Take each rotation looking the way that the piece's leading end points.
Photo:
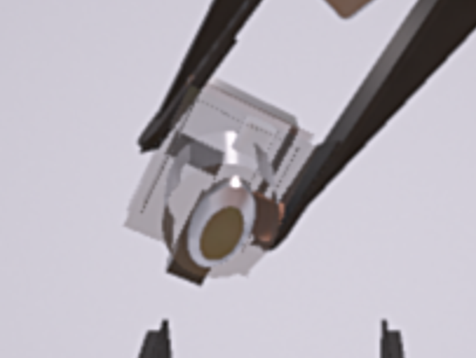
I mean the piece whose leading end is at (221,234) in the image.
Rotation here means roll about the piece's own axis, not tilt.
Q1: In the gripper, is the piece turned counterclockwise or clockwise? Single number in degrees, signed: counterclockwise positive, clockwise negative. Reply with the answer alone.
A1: -18
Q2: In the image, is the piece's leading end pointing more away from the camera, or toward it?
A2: Toward
